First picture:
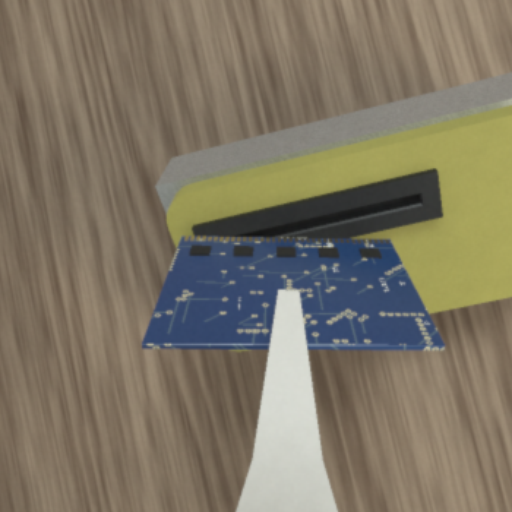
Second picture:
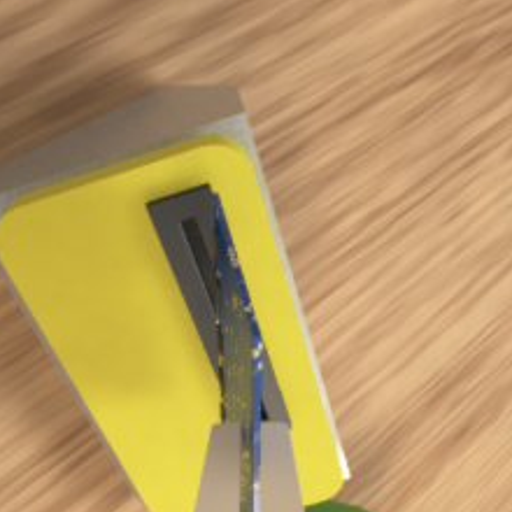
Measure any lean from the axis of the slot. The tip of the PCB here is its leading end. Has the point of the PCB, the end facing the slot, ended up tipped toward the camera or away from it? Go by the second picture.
Toward the camera

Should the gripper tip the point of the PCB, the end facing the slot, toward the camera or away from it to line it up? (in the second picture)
Away from it

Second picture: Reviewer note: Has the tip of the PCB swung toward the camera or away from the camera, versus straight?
The tip has swung 2° toward the camera.

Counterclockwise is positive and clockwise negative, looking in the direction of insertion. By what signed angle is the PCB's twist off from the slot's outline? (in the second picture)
-16°

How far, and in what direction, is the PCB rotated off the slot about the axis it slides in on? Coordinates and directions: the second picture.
16 degrees clockwise

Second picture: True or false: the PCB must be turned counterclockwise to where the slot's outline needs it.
True

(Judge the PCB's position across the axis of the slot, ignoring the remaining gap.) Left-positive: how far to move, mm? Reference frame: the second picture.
-2.3 mm

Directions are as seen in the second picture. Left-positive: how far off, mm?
2.3 mm

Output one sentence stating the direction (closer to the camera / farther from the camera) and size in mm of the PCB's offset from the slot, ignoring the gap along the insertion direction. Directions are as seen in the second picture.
The PCB is 11.0 mm closer to the camera.

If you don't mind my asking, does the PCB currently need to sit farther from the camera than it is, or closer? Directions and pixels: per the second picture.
farther

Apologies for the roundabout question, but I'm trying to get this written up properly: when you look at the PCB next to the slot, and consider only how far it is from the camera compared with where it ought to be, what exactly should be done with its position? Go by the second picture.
Move it farther from the camera

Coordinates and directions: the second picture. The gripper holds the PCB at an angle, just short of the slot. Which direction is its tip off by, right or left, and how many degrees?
Left, 4 degrees

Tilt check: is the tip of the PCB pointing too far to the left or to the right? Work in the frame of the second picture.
left
